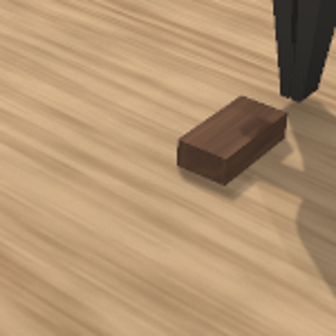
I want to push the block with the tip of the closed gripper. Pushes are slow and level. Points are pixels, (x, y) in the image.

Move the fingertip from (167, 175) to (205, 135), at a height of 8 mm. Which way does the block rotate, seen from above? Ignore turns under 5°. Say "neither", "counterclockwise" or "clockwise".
clockwise
